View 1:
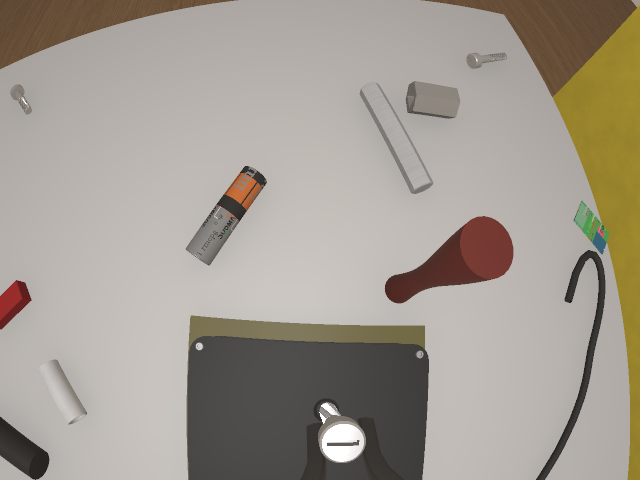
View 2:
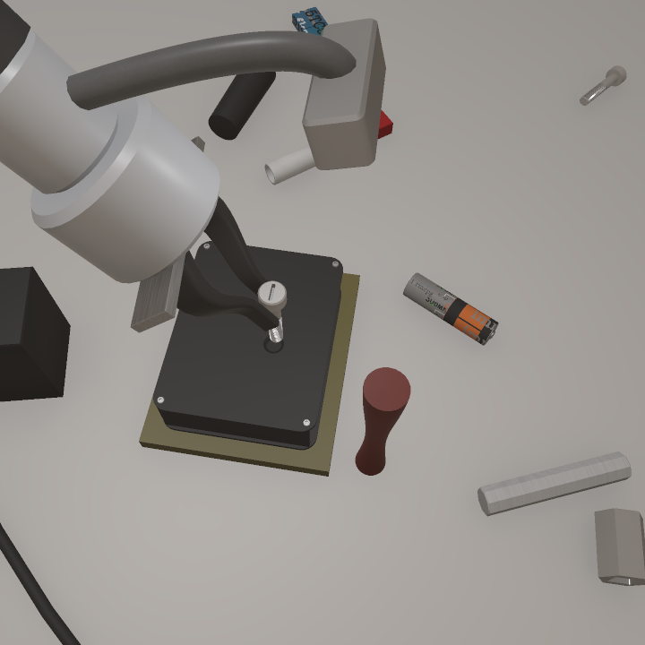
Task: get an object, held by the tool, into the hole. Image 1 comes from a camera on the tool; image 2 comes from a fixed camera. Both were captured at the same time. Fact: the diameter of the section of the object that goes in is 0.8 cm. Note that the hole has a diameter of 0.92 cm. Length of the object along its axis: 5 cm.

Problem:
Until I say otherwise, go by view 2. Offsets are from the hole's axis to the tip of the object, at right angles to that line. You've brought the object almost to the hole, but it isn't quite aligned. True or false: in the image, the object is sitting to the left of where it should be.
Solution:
False

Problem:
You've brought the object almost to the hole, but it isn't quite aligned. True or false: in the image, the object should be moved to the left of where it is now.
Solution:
True

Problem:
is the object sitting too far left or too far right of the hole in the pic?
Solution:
too far right
